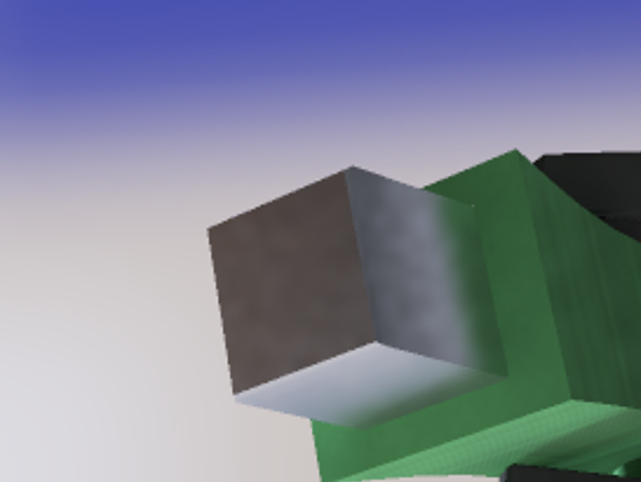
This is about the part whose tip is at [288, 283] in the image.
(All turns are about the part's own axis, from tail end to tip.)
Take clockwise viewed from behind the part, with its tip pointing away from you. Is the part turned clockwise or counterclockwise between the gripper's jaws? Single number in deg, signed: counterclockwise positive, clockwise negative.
-18
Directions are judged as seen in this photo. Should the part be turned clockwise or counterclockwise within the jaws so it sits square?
clockwise
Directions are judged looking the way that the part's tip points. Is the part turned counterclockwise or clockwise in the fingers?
clockwise
